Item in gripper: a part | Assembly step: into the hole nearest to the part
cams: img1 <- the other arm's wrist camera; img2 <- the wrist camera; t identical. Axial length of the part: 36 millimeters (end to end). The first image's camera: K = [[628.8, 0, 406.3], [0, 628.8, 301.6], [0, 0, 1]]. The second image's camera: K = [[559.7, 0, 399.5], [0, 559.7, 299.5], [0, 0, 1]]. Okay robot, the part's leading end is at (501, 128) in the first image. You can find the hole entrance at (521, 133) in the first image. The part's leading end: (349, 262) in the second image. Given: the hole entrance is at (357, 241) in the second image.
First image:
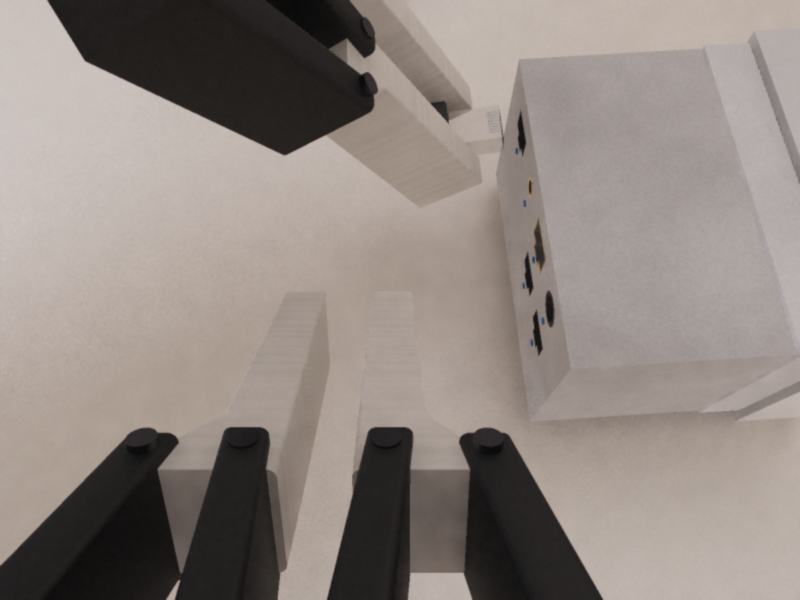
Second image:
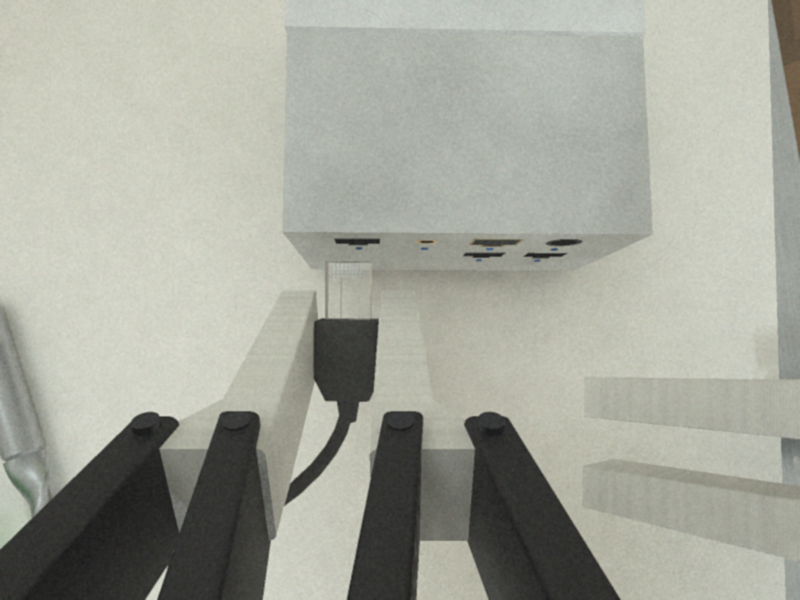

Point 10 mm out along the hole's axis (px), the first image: (487, 135)
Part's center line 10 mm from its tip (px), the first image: (467, 133)
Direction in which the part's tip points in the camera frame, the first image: [0.99, -0.11, -0.11]
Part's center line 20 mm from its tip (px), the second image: (348, 338)
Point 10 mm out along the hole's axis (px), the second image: (357, 279)
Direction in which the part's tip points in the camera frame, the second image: [0.01, -1.00, -0.02]
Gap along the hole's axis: 5.5 mm
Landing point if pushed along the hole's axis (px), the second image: (349, 241)
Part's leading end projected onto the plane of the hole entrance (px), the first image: (520, 127)
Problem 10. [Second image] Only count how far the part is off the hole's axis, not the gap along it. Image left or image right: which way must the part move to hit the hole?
Image right
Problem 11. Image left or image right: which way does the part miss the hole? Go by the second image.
Image left
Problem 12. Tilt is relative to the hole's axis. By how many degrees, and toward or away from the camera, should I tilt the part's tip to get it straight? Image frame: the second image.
7 degrees, away from the camera.
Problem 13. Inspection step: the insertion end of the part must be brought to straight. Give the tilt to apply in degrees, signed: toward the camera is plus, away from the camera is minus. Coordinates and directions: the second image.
-7°
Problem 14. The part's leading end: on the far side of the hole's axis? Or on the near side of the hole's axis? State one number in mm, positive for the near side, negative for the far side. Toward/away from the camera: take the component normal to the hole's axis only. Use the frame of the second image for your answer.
0.0
